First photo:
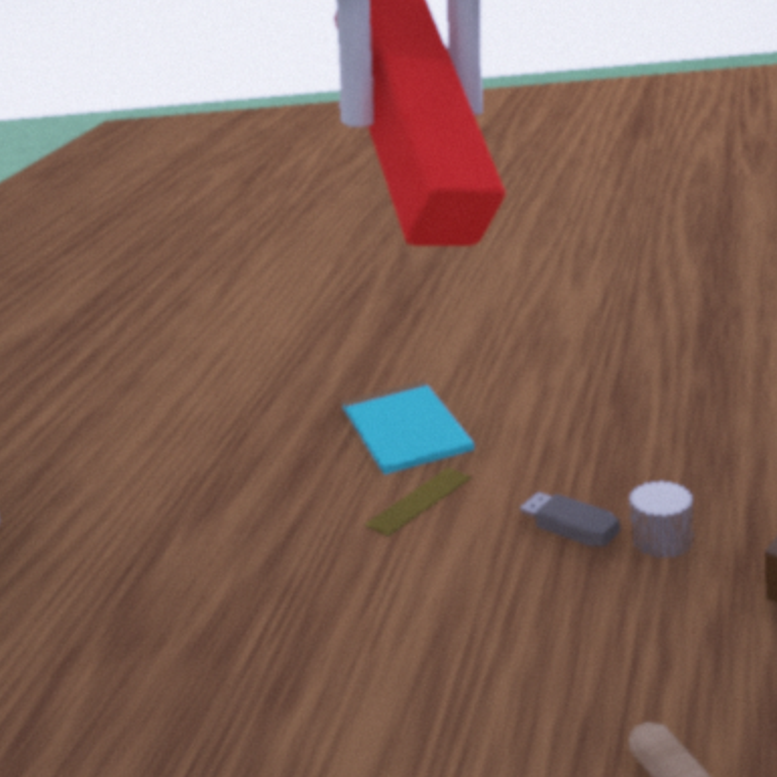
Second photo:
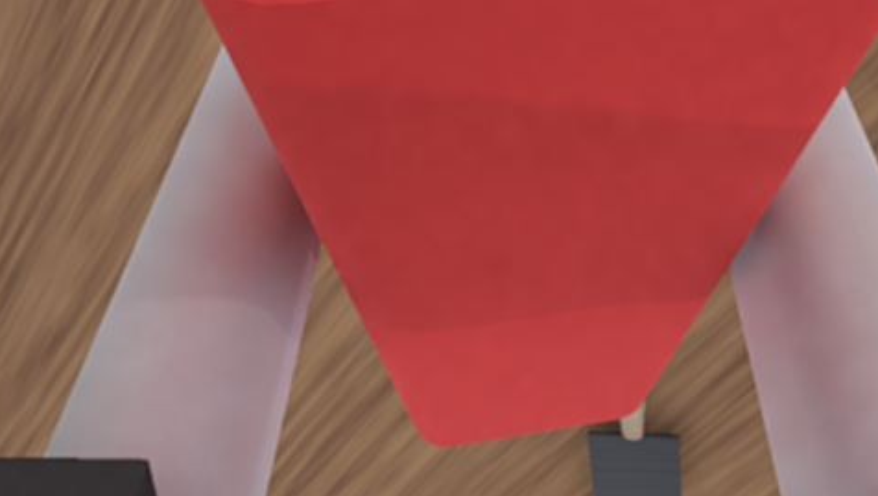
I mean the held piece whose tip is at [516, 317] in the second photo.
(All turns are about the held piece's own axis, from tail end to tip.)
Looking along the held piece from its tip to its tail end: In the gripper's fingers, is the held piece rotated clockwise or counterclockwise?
clockwise
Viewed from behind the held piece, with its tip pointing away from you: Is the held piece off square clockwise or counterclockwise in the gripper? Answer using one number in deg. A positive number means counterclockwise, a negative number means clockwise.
+9.5
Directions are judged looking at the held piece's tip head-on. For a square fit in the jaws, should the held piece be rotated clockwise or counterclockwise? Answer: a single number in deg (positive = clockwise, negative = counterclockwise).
-9.5
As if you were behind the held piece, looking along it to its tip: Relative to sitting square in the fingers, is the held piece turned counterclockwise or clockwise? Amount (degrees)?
counterclockwise, 9.5 degrees
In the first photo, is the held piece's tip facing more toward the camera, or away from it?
toward
